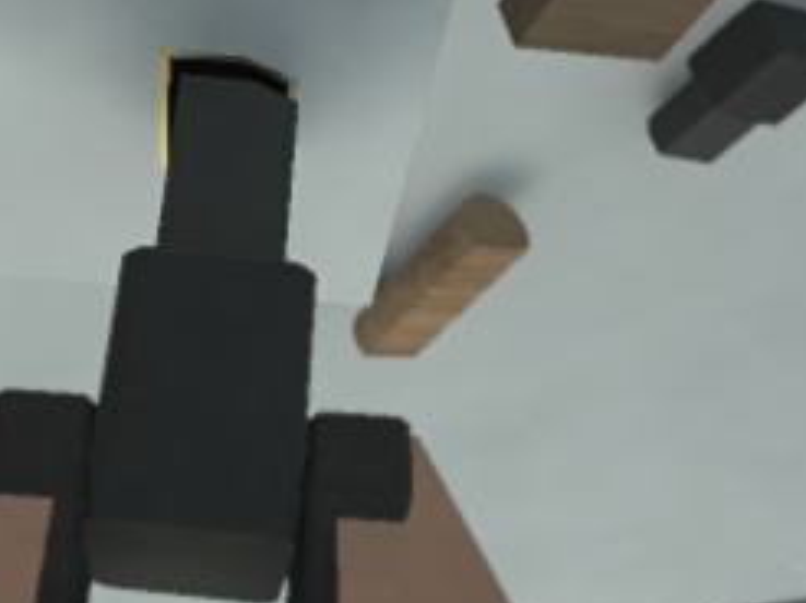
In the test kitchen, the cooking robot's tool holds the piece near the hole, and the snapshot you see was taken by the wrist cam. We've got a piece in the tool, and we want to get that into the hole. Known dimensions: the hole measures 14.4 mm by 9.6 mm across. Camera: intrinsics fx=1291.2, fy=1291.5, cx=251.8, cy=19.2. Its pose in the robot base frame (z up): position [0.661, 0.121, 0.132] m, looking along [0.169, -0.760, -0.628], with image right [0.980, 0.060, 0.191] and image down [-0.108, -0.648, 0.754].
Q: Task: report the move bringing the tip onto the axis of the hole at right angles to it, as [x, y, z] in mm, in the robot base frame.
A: [-0.9, 0.3, -0.2]
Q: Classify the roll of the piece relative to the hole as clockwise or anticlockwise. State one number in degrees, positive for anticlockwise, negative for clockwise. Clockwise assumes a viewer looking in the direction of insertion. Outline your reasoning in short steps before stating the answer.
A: Across its tip, its midline runs from (180, 120) to (293, 132)
Matched to the hole, that would run from (180, 120) to (293, 132)
So it's rolled about 0°
Answer: 0
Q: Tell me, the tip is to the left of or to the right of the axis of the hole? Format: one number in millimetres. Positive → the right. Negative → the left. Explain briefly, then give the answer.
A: Tip at (237, 126), hole at (226, 115)
Gap along the axis ≈ 0.8 mm
Pushed straight in, it lands at (237, 119)
Its miss has a component of 11.8 px to the right
Scale that way ≈ 12.21 px/mm
Offset = 11.8 / 12.21 = 1.0 mm
Answer: 1.0
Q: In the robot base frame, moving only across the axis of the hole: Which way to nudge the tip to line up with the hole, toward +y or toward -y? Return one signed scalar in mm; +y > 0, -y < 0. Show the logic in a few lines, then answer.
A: Move to the right ≈ -1.0 mm, along [0.97, 0.00, 0.25]
Move further from the camera ≈ -0.3 mm, along [0.00, -1.00, 0.00]
y: -1.0 × 0.0 + -0.3 × -1.0 = 0.3 mm
Answer: 0.3
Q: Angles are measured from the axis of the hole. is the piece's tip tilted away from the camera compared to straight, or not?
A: no
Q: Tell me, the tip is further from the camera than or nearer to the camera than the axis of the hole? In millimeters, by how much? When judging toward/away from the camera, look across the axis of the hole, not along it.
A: Further, 0.3 mm
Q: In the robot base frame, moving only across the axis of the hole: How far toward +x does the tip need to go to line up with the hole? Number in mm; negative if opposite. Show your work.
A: Move to the right ≈ -1.0 mm, along [0.97, 0.00, 0.25]
Move further from the camera ≈ -0.3 mm, along [0.00, -1.00, 0.00]
x: -1.0 × 0.97 + -0.3 × 0.0 = -1.0 mm
Answer: -1.0
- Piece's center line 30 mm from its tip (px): (194, 501)
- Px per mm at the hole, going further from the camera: 7.2
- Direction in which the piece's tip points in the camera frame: [0.09, -0.80, 0.59]
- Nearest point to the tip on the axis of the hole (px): (225, 123)
